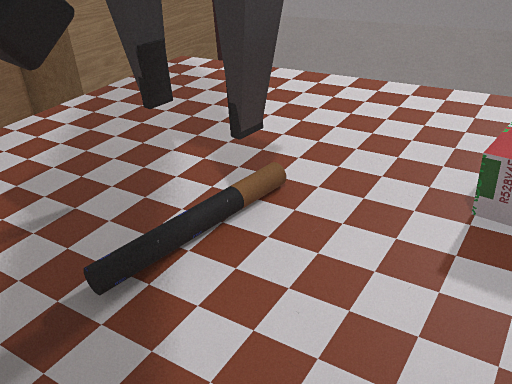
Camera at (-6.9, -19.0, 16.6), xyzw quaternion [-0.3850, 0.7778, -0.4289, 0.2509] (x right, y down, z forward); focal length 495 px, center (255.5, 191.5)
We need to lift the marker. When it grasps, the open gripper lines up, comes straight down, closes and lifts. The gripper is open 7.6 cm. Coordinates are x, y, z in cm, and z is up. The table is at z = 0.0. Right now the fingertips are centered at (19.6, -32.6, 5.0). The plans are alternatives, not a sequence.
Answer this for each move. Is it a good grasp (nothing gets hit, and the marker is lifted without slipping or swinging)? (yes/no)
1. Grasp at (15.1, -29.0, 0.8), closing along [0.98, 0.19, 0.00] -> yes
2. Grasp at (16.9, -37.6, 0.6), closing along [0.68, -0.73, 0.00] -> no
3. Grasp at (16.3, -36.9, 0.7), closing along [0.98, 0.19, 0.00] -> yes
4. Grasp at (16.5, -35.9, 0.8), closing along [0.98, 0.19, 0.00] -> yes
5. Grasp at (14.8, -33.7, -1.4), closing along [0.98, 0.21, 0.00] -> no
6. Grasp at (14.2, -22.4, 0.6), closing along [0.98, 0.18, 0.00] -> yes
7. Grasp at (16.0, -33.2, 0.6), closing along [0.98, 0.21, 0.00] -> yes
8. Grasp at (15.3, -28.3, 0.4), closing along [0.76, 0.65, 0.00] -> yes
